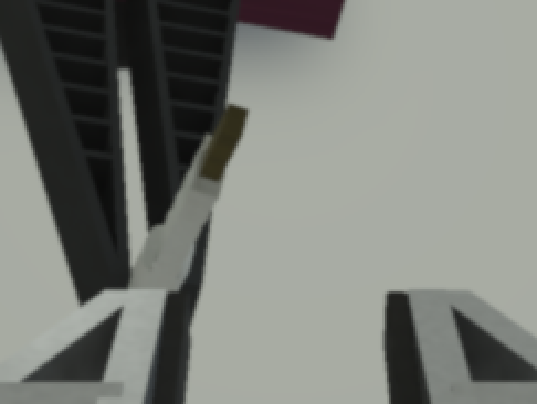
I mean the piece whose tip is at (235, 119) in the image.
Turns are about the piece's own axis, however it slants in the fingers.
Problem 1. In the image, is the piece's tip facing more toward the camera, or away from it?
Toward

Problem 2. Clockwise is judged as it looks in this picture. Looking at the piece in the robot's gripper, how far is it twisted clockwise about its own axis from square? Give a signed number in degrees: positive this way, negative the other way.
11

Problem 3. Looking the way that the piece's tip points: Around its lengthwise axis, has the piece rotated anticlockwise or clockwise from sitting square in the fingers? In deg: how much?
11° anticlockwise

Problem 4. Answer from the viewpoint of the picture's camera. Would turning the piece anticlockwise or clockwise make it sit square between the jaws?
Anticlockwise
